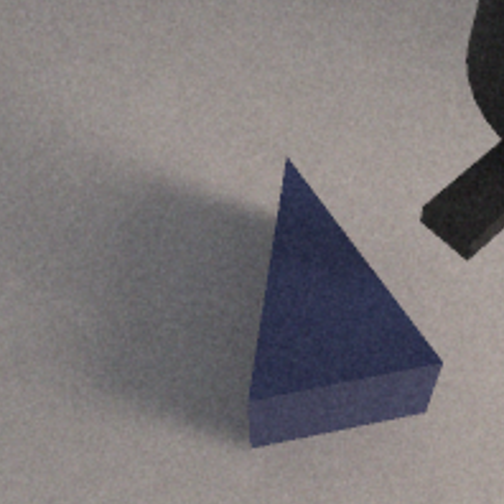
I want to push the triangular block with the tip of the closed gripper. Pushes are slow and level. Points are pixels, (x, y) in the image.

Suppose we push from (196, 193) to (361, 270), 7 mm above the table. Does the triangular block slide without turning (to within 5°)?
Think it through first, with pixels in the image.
In the image, it goes mostly right.
The center of mass is at (321, 327). Projected to the push's height, it's at (320, 342).
The push's line passes above the center of mass.
Pushing right, above the center of mass, turns it clockwise.
Answer: No
